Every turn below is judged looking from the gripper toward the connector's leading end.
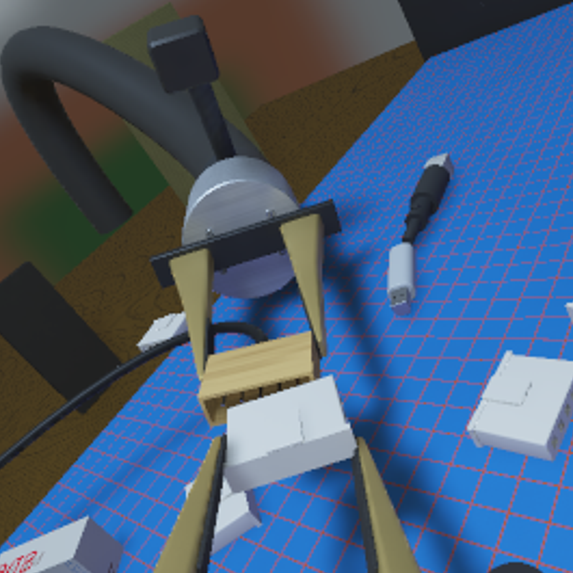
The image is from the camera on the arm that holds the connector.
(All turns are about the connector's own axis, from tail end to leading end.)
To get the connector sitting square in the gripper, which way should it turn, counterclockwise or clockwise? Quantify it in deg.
Clockwise, 19 degrees
